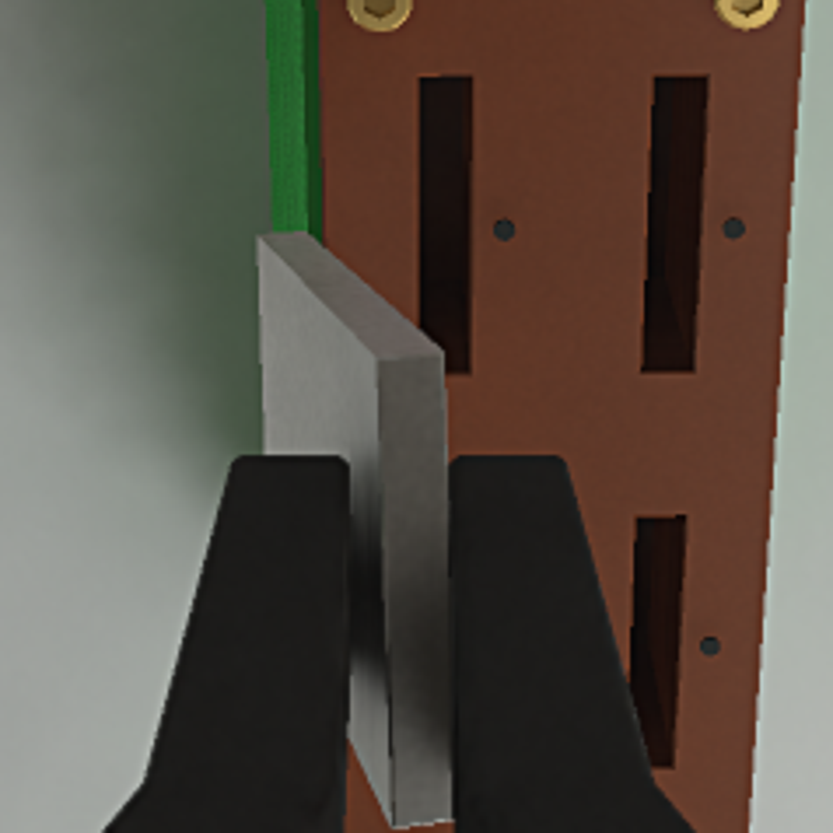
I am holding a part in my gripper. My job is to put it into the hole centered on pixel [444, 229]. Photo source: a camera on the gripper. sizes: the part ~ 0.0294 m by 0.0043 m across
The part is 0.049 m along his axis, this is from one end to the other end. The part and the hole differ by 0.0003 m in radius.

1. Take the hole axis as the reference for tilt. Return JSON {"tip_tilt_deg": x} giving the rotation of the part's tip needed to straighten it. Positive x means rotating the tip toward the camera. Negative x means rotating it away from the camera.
{"tip_tilt_deg": 17}
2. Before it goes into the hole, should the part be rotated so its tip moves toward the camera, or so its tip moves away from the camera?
It should be rotated so its tip moves toward the camera.
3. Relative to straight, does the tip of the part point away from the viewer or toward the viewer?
away
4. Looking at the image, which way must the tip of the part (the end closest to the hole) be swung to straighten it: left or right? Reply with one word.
right
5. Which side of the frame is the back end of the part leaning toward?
Right
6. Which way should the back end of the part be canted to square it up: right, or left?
It should be canted left.
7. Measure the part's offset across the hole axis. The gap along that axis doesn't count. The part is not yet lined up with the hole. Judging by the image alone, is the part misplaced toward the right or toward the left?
Toward the left
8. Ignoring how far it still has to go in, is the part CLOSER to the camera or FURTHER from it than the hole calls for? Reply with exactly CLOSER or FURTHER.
FURTHER
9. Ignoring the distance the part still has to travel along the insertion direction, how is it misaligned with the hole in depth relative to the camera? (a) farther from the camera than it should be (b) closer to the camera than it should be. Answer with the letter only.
a
